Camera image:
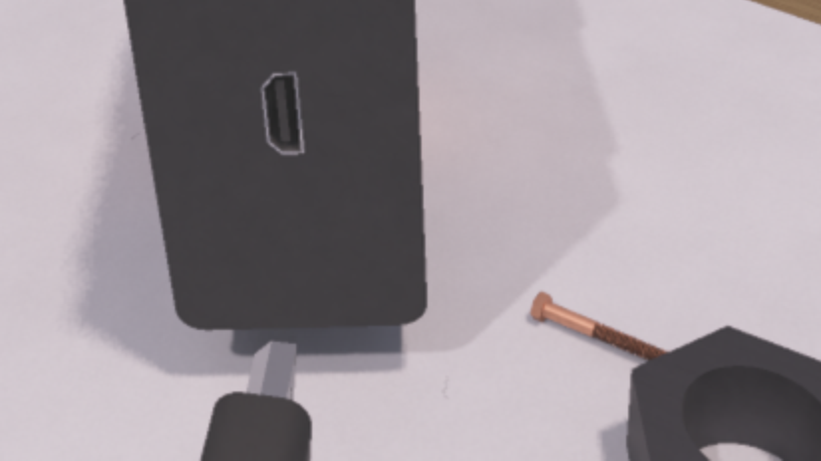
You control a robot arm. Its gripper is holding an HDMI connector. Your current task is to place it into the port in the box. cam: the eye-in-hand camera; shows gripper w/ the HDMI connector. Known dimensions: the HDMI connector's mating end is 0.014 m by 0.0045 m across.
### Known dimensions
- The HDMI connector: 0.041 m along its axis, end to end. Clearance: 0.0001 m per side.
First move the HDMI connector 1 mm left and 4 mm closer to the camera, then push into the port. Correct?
Not yet. That move goes the wrong way. Swing the HDMI connector's back end 6° right and 5° farther from the camera, pivoting on its leading end. Turn it 6° counterclockwise, as seen from its back end. Shift the HDMI connector 1 mm left and 4 mm farther from the camera. Then guide it straight in.
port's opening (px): (282, 114)
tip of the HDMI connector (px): (274, 391)
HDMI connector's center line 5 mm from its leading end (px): (267, 425)
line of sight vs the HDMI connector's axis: 43°
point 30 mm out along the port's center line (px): (274, 252)
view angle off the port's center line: 36°
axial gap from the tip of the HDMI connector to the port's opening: 56 mm
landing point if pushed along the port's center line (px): (289, 94)
